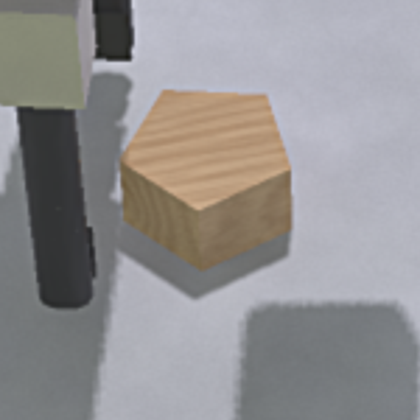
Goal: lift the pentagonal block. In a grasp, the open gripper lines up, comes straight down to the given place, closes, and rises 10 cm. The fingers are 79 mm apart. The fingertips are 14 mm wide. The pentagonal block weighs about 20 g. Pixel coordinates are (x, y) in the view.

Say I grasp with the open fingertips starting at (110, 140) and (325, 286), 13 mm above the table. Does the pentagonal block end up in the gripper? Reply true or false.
true
